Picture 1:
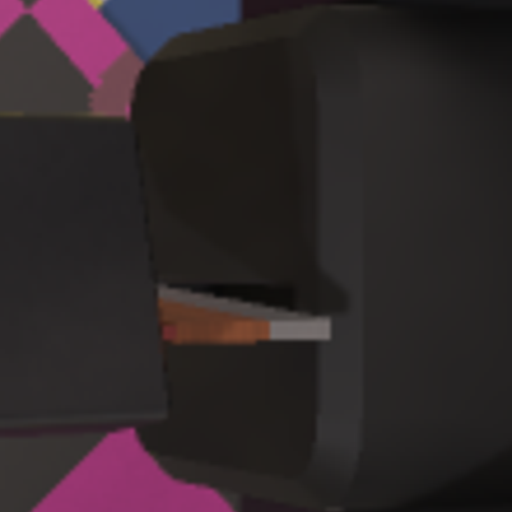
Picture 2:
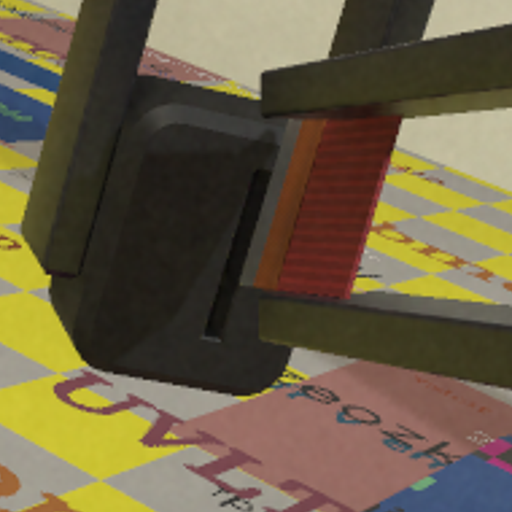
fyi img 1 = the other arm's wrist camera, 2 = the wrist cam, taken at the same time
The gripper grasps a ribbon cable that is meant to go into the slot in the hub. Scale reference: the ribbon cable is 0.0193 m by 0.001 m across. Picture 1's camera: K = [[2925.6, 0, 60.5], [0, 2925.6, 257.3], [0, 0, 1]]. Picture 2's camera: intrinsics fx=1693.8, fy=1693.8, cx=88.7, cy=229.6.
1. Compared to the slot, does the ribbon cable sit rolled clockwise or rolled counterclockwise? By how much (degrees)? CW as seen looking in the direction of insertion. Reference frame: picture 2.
6.6° clockwise
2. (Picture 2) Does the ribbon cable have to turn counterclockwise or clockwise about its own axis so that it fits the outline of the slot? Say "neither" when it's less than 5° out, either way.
Counterclockwise
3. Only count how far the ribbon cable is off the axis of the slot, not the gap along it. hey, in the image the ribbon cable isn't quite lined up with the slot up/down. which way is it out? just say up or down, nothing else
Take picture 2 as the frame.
up
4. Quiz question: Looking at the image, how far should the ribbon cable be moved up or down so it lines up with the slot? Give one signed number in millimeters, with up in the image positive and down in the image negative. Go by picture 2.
-7.5 mm
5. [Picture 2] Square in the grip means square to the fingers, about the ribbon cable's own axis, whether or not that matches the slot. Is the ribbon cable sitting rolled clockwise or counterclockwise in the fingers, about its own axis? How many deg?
17.7° clockwise
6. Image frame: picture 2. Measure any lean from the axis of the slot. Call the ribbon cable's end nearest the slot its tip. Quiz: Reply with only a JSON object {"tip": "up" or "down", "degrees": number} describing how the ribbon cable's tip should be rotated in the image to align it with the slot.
{"tip": "up", "degrees": 17.1}
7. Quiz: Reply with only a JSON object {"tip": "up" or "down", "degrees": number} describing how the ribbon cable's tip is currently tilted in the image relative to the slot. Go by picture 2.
{"tip": "down", "degrees": 17.1}
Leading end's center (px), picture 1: (211, 305)
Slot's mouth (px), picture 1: (222, 303)
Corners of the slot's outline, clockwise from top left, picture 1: (159, 282), (292, 285), (292, 325), (159, 318)
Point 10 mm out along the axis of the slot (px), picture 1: (53, 303)
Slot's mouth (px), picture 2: (238, 256)
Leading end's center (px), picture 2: (267, 202)
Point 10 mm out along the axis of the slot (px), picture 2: (265, 286)
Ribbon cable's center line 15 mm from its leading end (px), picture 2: (325, 202)
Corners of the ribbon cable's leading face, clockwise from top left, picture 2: (288, 118), (296, 120), (246, 287), (238, 284)
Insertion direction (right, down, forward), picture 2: [-0.21, -0.32, 0.92]
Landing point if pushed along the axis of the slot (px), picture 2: (257, 192)
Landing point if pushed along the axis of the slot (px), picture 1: (274, 304)
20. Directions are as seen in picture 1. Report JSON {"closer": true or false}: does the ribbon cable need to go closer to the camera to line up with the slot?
{"closer": false}
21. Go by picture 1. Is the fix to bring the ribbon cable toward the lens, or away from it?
Away from the lens, 7.8 mm.
